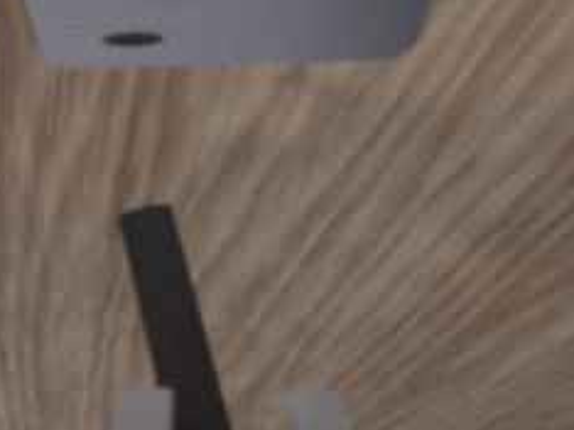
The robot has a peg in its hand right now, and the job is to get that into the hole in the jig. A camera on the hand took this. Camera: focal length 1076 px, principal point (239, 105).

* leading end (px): (144, 211)
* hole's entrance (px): (132, 39)
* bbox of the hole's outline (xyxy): [101, 32, 163, 46]
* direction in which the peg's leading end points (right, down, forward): [-0.26, -0.73, 0.63]
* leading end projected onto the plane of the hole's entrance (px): (145, 83)
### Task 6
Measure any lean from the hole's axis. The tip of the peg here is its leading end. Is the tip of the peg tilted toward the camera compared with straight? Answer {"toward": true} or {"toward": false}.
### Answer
{"toward": false}
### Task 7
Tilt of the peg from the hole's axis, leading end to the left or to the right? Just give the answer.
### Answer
left
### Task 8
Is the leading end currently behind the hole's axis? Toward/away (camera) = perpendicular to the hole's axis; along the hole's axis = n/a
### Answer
yes
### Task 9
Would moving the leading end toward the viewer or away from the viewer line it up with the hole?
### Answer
toward
